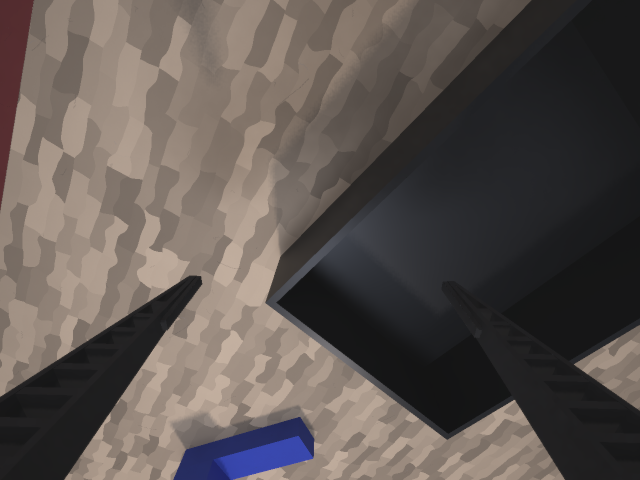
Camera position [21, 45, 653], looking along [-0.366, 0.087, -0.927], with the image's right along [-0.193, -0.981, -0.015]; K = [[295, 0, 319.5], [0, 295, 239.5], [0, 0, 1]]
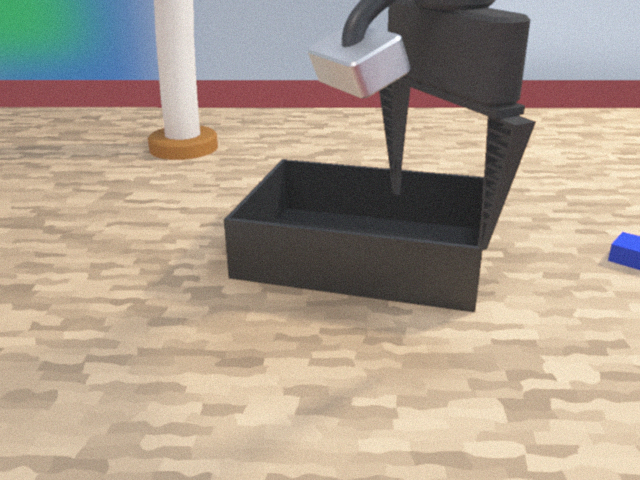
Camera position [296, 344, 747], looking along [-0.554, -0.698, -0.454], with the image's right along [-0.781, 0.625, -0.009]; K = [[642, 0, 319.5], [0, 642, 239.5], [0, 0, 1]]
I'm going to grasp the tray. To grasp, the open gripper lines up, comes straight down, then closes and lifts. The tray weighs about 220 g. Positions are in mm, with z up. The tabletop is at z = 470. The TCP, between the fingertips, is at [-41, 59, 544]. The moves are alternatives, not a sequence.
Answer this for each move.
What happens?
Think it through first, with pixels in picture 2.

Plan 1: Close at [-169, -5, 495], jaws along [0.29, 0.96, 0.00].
Open fingertips: [444, 188] and [505, 228]
Their height above the table: 25 mm
Way in: clear.
The fingers overlap it by 30 mm from their tips.
They meet a corner or a slope.
That's too steep for friction to hold.
Answer: It slips out as the fingers close.

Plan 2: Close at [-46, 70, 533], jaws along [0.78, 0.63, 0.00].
Open fingertips: [447, 267] and [452, 207]
Their height above the table: 63 mm
Way in: clear.
Between the pads: nothing. They close 9 mm short of it.
Answer: The fingers miss it, and close on air.

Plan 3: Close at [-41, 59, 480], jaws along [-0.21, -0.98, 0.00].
Open fingertips: [394, 264] and [470, 324]
Their height above the table: 10 mm
Way in: clear.
The fingers overlap it by 45 mm from their tips.
Width at the pads: 9 mm
Once gripped, the pads press on it about 30° from head-on.
Weight: about 220 g
Center of mass: [365, 234], 101 mm horizontally from the middle of where it's gripped
That's more twist than the pads can resist.
Answer: It swings in the fingers, since they grip too far from its center of mass.

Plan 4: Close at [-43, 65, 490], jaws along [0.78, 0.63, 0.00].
Open fingertips: [433, 319] and [441, 252]
Their height above the table: 20 mm
Way in: clear.
The fingers overlap it by 33 mm from their tips.
Width at the pads: 3 mm
Once gripped, the pads press on it head-on.
Weight: about 220 g
Center of mass: [365, 234], 102 mm horizontally from the middle of where it's gripped
The pads can hold that.
Answer: It's held firmly, and lifts cleanly.

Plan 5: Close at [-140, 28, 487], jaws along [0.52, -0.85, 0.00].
Open fingertips: [423, 226] and [538, 242]
Their height above the table: 17 mm
Way in: clear.
The fingers overlap it by 39 mm from their tips.
Width at the pads: 3 mm
Once gripped, the pads press on it about 5° from head-on.
Weight: about 220 g
Center of mass: [365, 234], 105 mm horizontally from the middle of where it's gripped
The pads can hold that.
Answer: It's held firmly, and lifts cleanly.
